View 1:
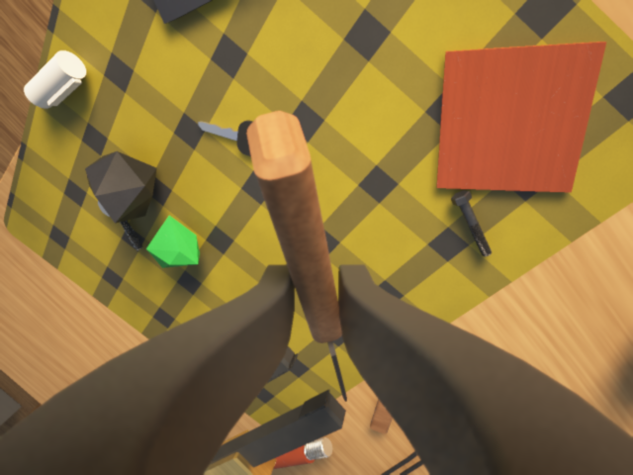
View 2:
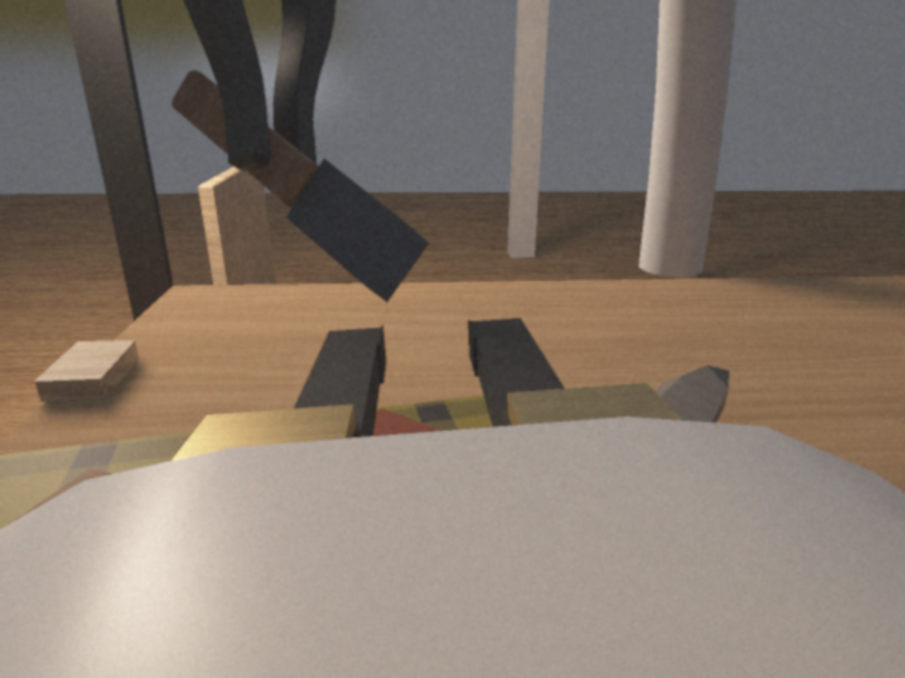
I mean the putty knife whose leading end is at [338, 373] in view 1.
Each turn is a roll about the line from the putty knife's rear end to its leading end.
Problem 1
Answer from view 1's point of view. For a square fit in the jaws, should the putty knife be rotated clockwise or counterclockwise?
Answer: Clockwise
